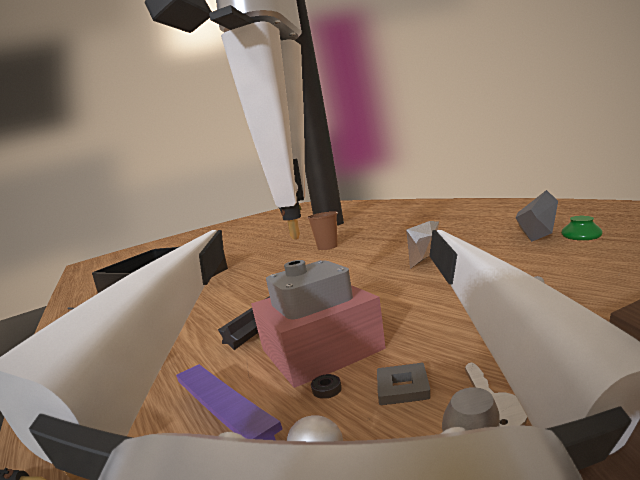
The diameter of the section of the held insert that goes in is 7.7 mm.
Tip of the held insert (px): (295, 238)
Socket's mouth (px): (294, 262)
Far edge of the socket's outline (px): (294, 261)
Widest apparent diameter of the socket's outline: 12 px
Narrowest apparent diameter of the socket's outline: 3 px
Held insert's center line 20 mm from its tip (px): (291, 213)
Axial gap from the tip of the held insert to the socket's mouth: 6.3 mm
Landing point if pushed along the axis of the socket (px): (297, 246)
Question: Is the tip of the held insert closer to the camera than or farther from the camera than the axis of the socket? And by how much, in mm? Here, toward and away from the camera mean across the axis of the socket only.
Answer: Can't tell exactly from this view: somewhere between 40.0 mm farther and 51.0 mm farther. I'd look again from closer, or from another side.
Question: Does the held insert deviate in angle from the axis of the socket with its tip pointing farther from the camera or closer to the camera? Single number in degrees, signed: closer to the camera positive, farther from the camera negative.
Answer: -4
